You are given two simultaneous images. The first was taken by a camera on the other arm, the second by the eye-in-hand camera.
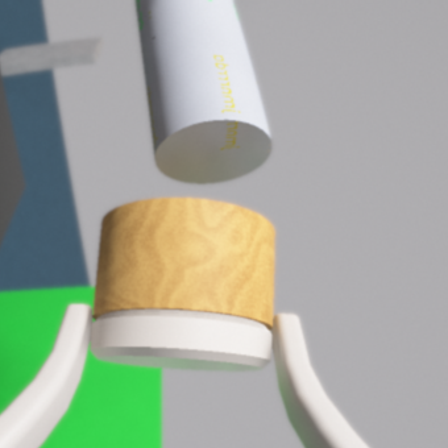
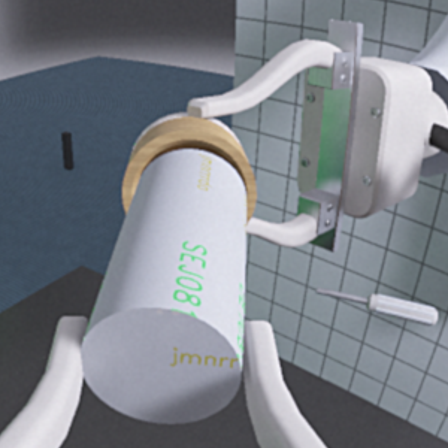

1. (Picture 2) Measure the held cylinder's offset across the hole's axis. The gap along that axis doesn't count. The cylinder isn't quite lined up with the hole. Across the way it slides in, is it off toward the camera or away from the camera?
toward
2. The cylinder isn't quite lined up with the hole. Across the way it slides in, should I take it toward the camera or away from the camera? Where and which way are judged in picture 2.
away
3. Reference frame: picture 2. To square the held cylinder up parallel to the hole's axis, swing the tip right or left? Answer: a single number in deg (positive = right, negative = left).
-7
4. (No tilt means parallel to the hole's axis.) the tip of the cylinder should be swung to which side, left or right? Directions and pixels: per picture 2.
left
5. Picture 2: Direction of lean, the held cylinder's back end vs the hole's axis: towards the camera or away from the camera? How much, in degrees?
away, 9 deg
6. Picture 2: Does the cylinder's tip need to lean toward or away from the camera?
It needs to lean away from the camera.
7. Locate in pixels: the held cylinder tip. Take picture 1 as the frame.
[213, 154]
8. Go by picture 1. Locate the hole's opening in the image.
[187, 230]
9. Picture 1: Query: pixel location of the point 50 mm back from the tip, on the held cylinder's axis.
[188, 27]
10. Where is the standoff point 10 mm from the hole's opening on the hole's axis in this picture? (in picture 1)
[189, 193]
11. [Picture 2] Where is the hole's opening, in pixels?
[189, 195]
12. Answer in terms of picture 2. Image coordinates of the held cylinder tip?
[190, 199]
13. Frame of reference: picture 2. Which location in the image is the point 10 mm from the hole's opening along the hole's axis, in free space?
[190, 205]
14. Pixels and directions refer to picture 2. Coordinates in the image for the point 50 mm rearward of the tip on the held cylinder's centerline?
[170, 312]
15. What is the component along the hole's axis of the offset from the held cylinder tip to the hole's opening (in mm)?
22 mm
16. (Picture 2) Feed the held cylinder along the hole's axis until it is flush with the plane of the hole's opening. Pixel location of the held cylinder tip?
[189, 178]
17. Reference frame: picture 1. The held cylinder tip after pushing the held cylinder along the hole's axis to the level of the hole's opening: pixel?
[210, 232]
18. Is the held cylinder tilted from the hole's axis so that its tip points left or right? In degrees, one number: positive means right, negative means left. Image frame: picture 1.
10
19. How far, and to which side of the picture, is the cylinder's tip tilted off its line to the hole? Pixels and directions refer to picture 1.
10° to the right
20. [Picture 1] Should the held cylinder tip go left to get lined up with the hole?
yes
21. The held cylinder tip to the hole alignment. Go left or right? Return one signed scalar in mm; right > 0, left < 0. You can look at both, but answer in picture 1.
-6
